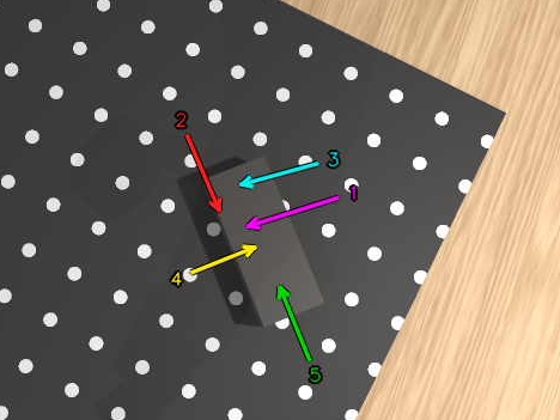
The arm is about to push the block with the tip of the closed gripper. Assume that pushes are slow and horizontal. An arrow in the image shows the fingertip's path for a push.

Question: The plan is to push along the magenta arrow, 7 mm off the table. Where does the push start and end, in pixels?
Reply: From [337, 197] to [248, 226]

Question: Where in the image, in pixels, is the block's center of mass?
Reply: [262, 243]

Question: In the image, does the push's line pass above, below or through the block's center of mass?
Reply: Above it

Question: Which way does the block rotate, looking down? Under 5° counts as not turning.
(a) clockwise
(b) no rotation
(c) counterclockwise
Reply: c
